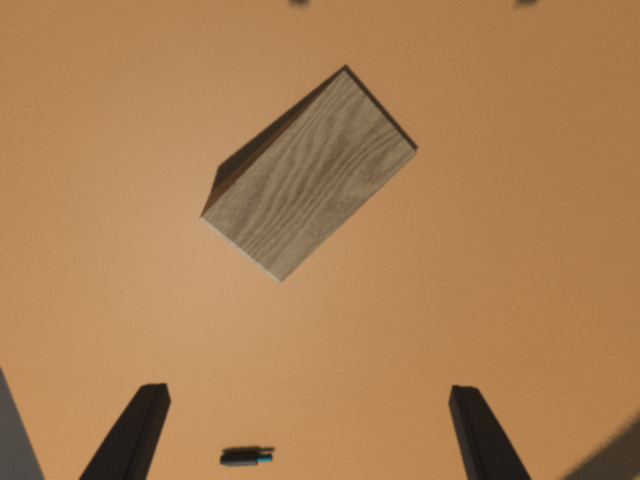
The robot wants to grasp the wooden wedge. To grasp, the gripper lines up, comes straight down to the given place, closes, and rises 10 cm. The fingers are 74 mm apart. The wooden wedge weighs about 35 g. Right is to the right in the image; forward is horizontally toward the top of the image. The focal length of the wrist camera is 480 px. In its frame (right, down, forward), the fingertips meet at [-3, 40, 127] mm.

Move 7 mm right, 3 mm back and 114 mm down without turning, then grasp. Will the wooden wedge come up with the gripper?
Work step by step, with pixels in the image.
Open fingertips: [252, 198] and [411, 198]
Their height above the table: 8 mm
Way in: a finger hits the wooden wedge at [238, 217].
Answer: No

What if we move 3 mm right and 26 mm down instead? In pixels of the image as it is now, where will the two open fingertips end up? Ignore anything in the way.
[202, 322] and [441, 323]

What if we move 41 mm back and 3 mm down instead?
[194, 468] and [427, 470]

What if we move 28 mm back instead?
[185, 452] and [435, 455]
